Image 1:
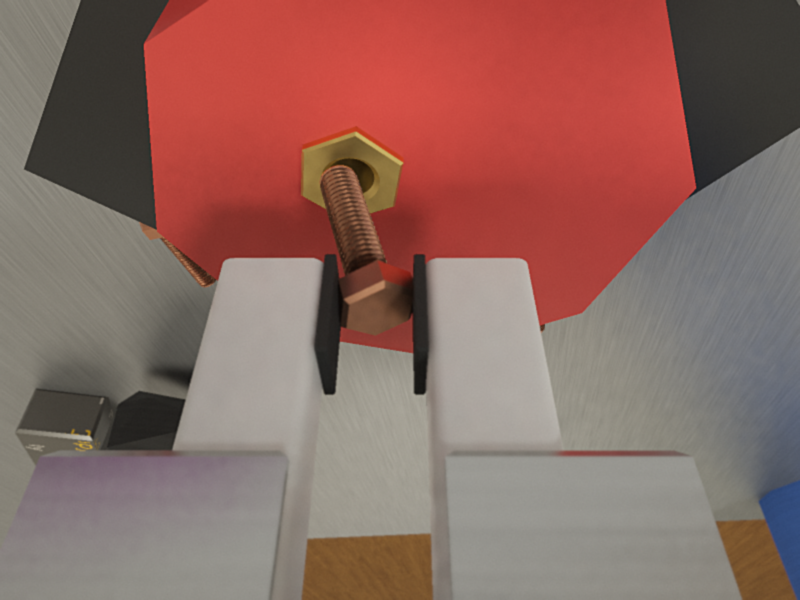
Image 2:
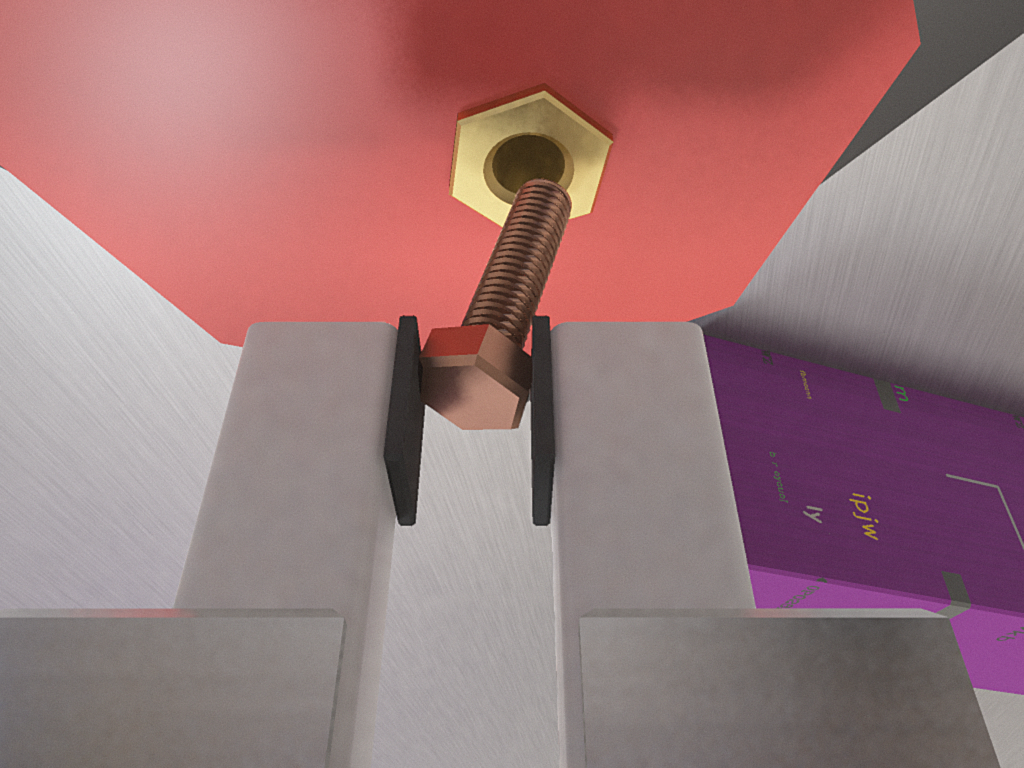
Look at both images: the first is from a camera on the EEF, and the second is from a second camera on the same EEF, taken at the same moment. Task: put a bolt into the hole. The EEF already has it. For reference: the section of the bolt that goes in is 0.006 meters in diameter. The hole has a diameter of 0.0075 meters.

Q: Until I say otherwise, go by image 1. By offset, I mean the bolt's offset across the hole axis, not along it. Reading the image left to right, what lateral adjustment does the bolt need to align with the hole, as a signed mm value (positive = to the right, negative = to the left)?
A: +2.0 mm

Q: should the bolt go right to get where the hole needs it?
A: yes

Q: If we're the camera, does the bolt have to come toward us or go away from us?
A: away from us

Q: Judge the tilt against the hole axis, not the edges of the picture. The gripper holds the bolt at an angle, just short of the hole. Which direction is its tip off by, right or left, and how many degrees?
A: Left, 15 degrees

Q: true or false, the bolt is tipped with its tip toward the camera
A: false

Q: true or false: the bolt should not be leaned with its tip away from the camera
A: true

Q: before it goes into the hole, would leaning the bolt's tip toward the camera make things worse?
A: no
